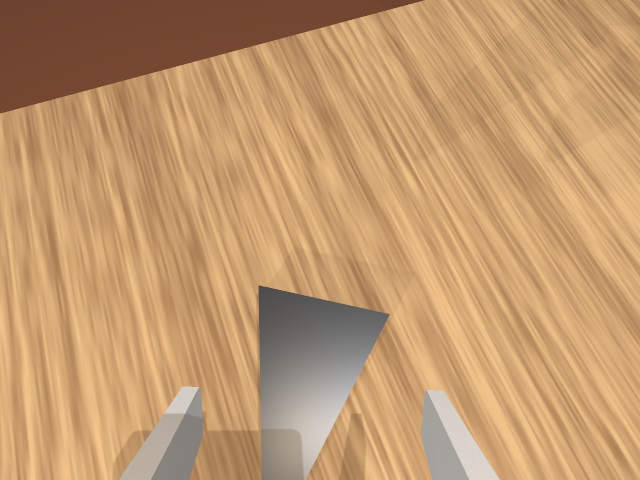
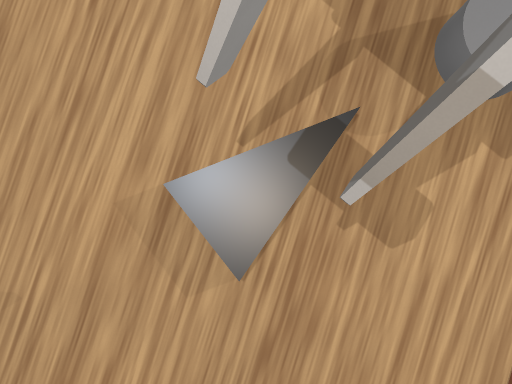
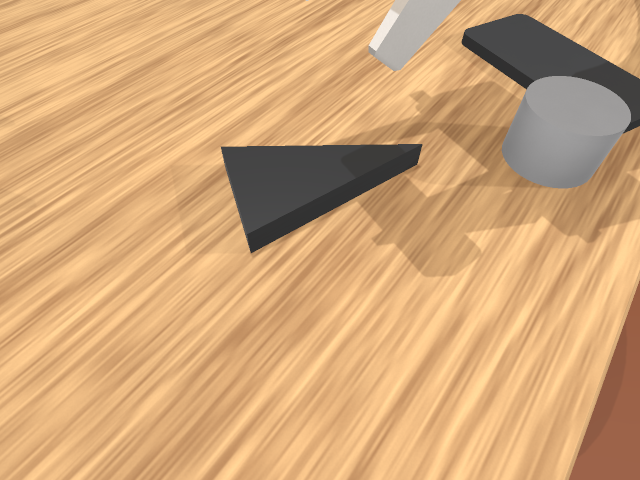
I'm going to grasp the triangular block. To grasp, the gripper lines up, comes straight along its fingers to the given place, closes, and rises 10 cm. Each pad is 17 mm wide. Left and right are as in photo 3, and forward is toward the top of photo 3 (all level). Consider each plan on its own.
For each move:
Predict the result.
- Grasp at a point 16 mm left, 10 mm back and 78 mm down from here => It's held firmly, and lifts cleanly.
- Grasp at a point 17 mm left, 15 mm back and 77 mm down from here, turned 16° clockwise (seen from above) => It's held firmly, and lifts cleanly.
